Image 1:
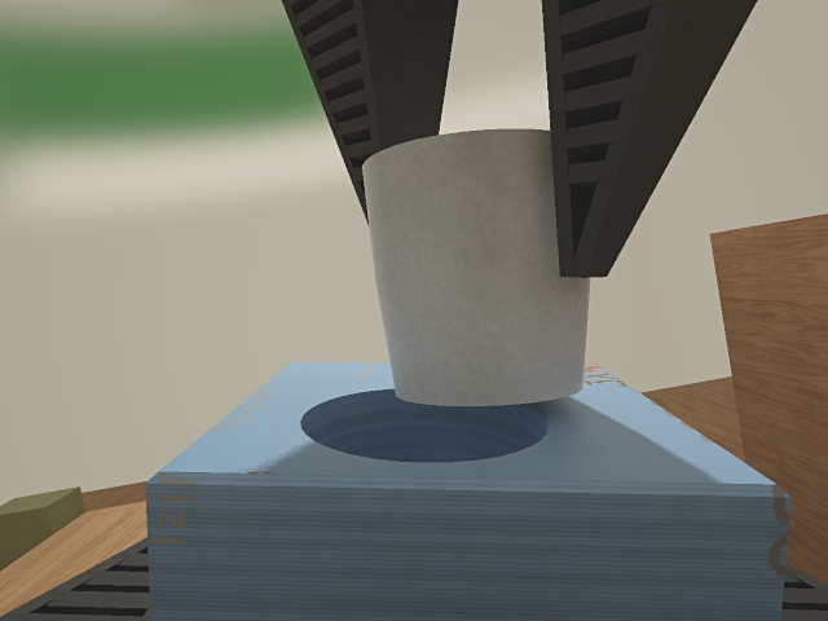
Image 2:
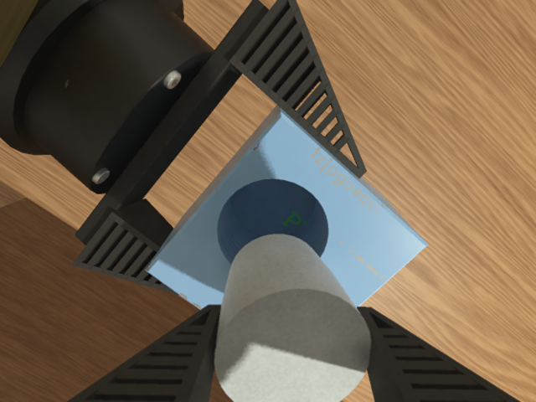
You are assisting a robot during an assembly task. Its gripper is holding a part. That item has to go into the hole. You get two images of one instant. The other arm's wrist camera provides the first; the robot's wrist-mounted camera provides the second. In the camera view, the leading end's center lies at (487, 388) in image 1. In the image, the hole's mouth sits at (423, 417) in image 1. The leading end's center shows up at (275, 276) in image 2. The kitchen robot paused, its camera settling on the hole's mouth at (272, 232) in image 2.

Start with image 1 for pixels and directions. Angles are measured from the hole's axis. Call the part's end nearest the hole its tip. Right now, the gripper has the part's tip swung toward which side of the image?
Right
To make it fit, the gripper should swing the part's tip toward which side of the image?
Left
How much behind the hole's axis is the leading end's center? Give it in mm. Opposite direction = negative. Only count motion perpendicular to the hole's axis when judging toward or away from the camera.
9.4
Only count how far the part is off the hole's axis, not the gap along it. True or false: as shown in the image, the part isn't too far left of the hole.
True
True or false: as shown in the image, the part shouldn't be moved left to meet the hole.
False
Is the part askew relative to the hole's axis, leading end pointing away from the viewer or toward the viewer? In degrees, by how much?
Toward, 5 degrees
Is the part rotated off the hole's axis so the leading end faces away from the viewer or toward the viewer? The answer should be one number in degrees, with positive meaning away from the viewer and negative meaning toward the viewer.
-5
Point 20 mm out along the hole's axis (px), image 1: (426, 259)
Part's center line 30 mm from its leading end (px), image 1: (475, 177)
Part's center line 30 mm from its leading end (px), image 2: (293, 351)
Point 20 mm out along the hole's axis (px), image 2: (272, 268)
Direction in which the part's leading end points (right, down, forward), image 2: [-0.10, -0.32, 0.94]
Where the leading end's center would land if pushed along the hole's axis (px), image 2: (275, 273)
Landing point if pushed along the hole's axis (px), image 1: (487, 400)
